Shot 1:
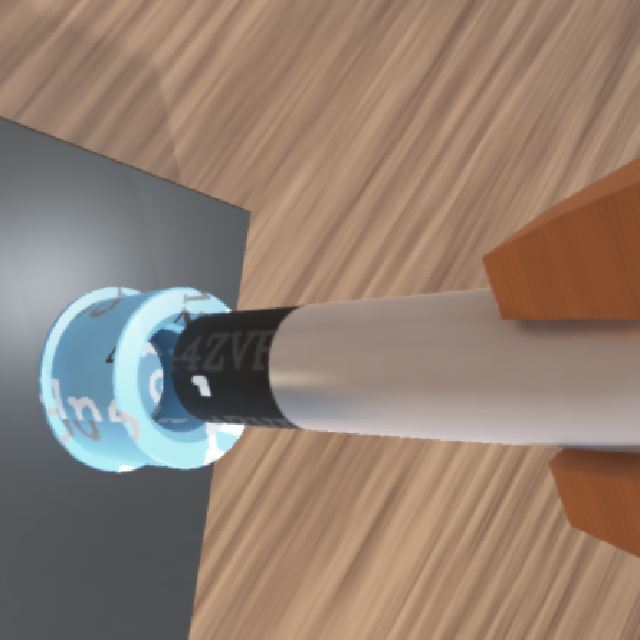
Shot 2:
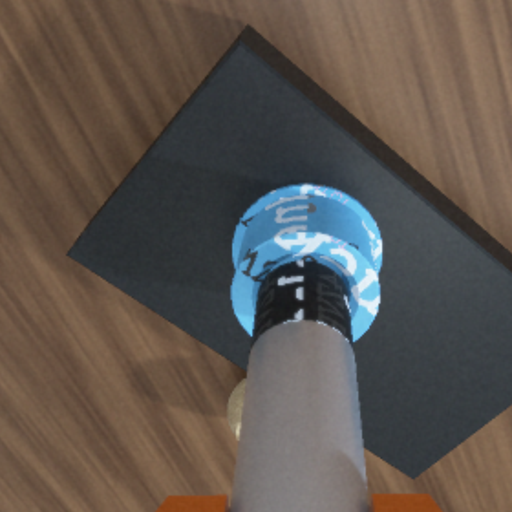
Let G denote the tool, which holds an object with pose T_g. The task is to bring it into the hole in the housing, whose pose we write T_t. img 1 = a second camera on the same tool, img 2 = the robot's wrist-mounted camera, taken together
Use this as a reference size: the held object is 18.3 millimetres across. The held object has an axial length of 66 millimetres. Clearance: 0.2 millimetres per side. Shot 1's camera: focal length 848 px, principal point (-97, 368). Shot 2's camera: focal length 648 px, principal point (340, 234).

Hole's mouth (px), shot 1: (188, 377)
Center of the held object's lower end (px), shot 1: (212, 368)
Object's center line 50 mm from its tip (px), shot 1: (542, 365)
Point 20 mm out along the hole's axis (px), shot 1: (284, 375)
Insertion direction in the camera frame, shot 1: [-0.40, 0.02, 0.92]
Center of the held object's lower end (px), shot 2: (303, 298)
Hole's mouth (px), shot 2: (305, 298)
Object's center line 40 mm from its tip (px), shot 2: (300, 451)
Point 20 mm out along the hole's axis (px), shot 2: (303, 360)
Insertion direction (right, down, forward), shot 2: [-0.02, -0.47, 0.88]
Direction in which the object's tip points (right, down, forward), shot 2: [-0.04, -0.47, 0.88]
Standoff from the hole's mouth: 3.6 mm
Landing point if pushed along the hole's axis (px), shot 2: (303, 289)
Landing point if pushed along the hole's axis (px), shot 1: (196, 368)

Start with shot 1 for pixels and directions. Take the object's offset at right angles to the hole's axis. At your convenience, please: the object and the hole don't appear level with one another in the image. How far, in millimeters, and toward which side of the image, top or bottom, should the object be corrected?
Toward the bottom, 1.5 mm

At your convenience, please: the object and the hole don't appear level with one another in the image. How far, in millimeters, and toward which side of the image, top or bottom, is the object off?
Toward the top, 1.5 mm

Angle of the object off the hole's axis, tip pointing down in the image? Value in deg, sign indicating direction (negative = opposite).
-1

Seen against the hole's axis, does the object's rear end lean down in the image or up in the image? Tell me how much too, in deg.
Down, 1 degree

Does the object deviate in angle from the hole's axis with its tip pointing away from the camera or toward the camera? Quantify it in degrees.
Toward, 1 degree

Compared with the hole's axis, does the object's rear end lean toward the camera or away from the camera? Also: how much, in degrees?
Away, 1 degree

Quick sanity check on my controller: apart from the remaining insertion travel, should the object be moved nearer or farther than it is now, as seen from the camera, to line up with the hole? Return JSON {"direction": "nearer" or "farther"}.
{"direction": "nearer"}

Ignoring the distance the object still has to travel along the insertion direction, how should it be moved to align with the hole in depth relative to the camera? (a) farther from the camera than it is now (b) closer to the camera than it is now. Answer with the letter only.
b

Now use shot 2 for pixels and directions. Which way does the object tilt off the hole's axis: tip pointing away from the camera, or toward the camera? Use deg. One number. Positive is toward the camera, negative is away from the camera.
0

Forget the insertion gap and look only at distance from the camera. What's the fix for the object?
Move it away from the camera.

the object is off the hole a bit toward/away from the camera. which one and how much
toward, 2.3 mm
